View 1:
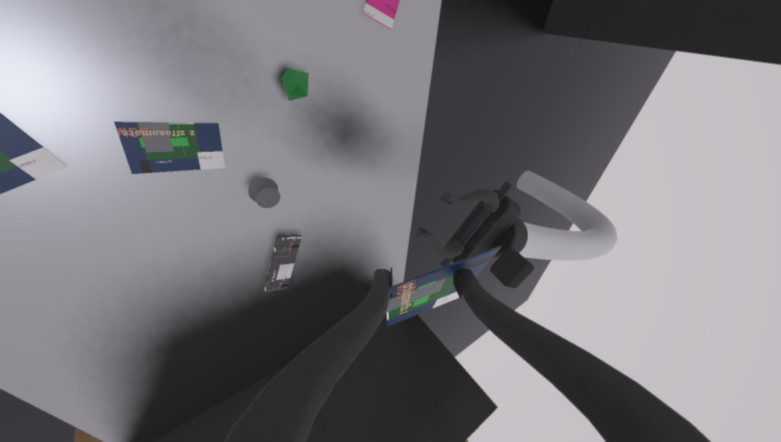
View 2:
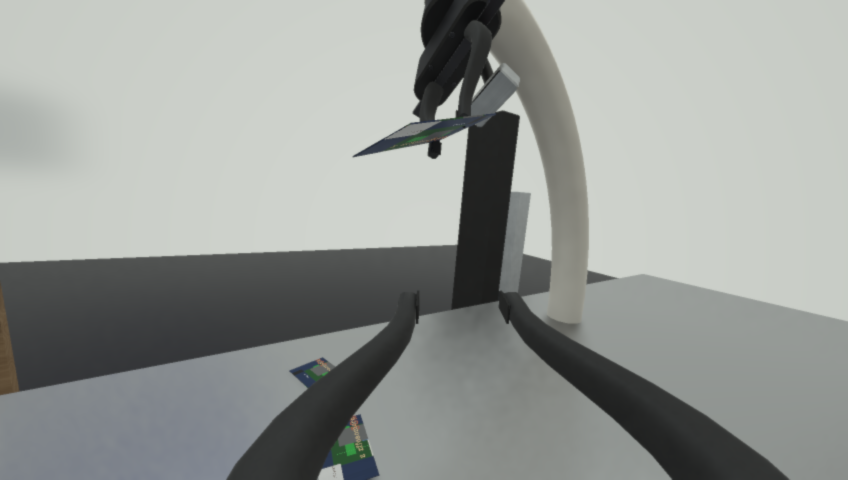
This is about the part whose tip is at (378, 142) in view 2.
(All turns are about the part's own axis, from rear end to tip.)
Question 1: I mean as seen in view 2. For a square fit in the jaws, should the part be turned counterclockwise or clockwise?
counterclockwise
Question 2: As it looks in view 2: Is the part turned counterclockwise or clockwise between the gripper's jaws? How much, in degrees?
21.1° clockwise
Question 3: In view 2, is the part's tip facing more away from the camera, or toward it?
toward
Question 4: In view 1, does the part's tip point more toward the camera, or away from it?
away
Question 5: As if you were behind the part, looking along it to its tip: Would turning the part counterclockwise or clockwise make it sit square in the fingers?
clockwise
